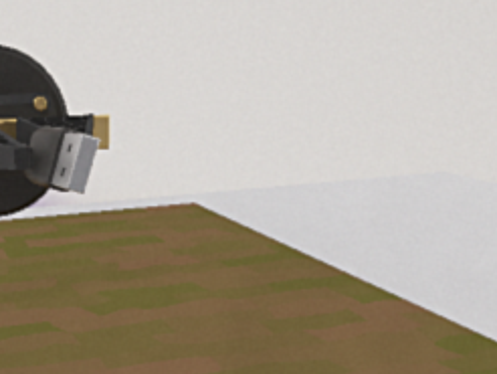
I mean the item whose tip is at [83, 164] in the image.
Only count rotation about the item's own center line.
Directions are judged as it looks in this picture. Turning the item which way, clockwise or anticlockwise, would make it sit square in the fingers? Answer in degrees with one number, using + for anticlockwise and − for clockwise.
19
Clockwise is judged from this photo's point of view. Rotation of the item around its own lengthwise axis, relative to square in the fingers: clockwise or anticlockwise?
clockwise
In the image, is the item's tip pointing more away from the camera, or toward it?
toward
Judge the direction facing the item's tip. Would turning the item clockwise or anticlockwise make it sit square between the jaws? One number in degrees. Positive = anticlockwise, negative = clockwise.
19
